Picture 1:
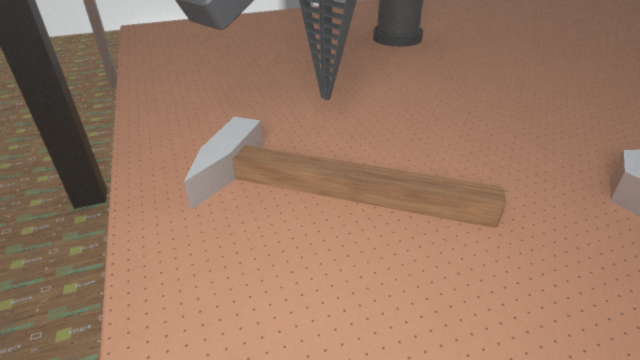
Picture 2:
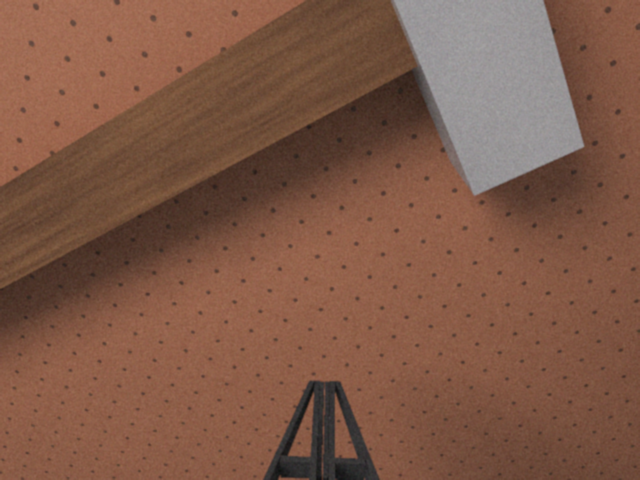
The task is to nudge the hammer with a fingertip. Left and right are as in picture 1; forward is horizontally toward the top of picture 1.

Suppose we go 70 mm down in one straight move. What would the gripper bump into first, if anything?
The table
